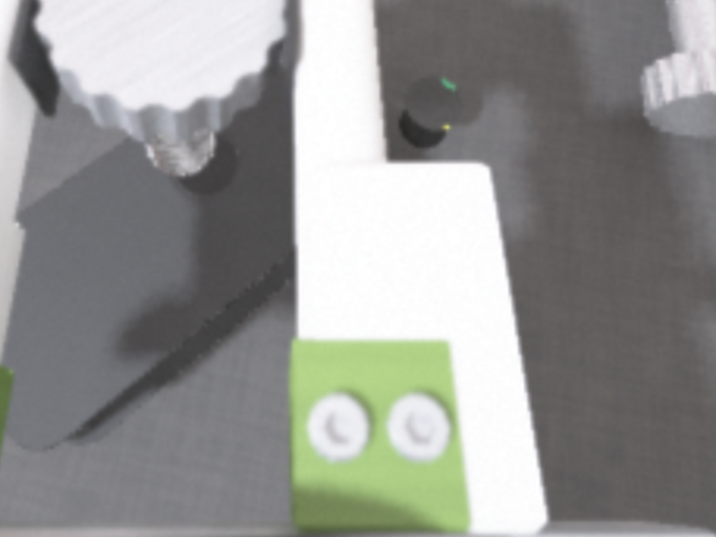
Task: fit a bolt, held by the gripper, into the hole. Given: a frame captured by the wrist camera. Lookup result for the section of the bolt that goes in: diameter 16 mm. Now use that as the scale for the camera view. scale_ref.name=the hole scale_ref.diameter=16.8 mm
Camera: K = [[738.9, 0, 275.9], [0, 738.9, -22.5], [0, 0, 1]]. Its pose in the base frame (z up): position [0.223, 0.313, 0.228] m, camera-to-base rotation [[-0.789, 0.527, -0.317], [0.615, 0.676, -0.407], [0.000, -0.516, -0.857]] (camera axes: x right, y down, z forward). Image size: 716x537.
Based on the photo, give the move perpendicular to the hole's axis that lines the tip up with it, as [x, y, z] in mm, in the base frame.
[-4.6, 0.6, 0.0]
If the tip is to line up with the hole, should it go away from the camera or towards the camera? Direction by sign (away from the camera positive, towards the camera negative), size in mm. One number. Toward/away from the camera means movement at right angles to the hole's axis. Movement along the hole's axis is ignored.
0.9
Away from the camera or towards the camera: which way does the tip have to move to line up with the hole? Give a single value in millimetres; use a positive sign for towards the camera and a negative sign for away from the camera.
-0.9
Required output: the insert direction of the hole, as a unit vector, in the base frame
[0.00, 0.00, -1.00]
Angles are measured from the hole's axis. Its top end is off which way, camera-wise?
Toward the camera.
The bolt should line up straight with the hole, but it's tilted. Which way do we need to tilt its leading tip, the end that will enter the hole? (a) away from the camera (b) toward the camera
b
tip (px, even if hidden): (181, 144)
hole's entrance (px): (206, 162)
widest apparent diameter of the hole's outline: 64 px
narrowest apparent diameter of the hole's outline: 61 px
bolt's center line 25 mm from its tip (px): (177, 106)
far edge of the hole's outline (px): (197, 133)
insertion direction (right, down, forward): [0.00, 0.52, 0.86]
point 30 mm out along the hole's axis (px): (195, 123)
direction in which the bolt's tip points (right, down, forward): [-0.08, 0.51, 0.86]
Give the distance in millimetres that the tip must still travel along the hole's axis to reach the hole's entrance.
Can't tell exactly at this size: roughly 7 to 28 mm. A closer look would help.
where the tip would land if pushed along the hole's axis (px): (190, 171)
